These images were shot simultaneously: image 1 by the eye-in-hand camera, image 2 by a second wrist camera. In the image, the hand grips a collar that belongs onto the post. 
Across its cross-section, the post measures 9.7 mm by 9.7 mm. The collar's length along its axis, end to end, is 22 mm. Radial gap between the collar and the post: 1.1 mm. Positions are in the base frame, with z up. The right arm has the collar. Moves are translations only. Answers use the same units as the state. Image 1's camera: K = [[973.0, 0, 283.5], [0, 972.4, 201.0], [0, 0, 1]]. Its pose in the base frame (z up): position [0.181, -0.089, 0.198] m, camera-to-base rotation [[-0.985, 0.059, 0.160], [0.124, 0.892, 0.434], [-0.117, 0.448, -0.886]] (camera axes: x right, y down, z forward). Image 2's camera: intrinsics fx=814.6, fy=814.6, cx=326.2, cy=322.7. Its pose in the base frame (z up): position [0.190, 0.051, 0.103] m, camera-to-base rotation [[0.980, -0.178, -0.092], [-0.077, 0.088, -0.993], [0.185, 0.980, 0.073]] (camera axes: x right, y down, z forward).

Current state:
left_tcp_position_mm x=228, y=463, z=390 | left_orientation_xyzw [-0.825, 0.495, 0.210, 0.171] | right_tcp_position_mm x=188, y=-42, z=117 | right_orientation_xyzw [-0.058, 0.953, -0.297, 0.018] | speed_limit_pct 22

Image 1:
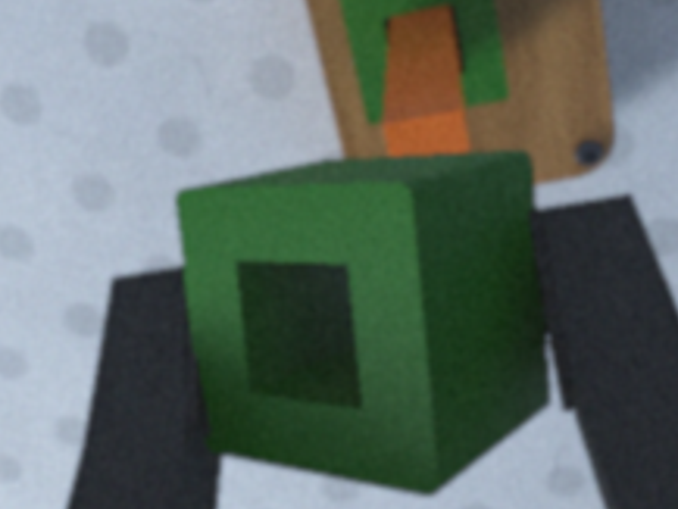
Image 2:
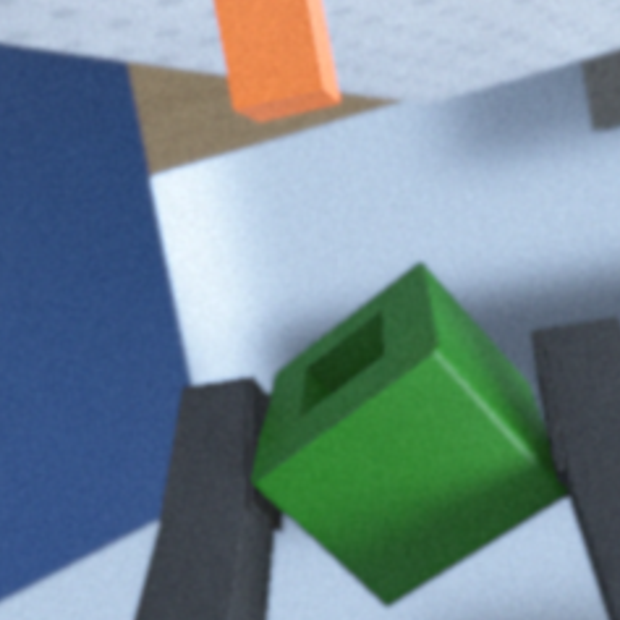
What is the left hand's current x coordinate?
228
